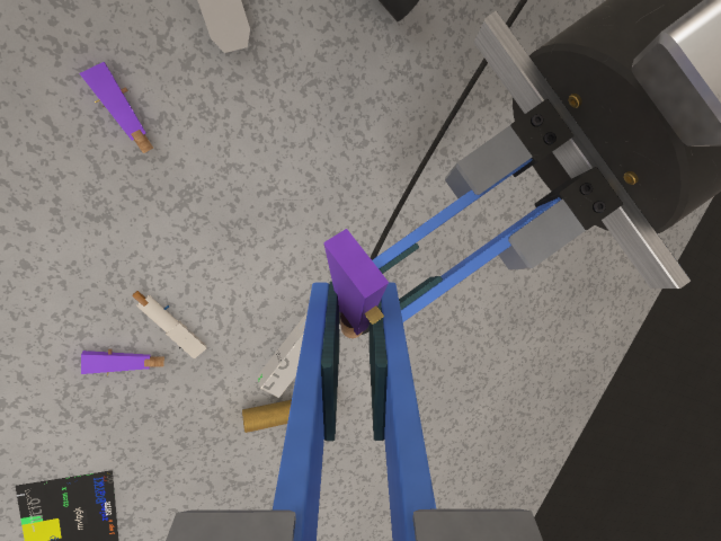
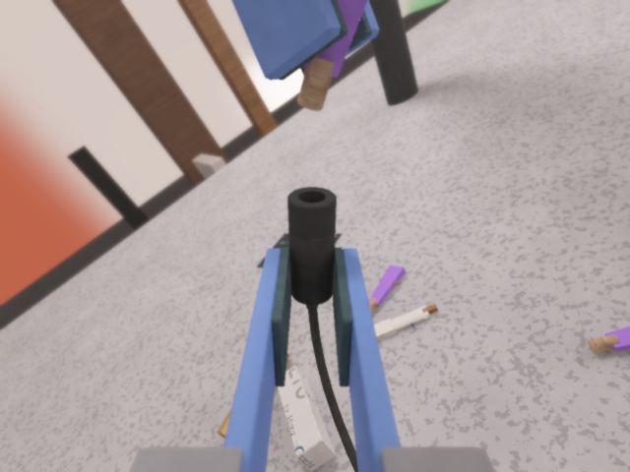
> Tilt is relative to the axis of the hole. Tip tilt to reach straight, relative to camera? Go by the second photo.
8° toward the camera.
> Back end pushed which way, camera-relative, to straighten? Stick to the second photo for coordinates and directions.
Away from the camera.
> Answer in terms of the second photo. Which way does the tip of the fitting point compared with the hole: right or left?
Left
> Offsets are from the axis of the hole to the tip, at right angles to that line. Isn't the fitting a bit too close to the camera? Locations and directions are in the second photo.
No
